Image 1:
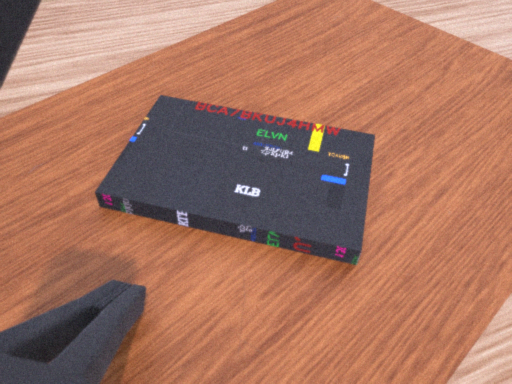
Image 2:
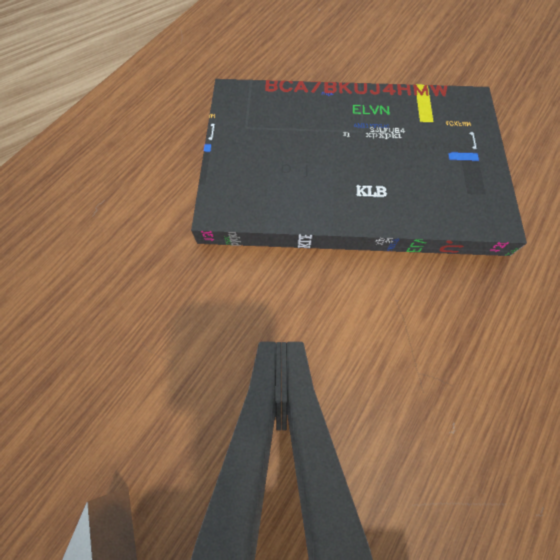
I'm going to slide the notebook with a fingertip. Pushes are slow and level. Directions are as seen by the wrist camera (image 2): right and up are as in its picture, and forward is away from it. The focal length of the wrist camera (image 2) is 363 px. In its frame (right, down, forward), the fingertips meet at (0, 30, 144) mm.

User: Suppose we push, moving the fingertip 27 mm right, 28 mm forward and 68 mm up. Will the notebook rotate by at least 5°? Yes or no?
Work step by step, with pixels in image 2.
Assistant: The push goes from (281, 355) to (338, 198).
In image 2, it goes mostly up.
The center of mass is at (351, 160).
The push's line passes through the center of mass.
Pushing up, through the center of mass, slides it with almost no turn.
Answer: No

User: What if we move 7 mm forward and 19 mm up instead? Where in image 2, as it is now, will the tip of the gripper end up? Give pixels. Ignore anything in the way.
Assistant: (281, 305)

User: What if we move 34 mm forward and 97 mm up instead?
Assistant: (281, 143)

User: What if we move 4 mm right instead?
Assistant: (291, 355)
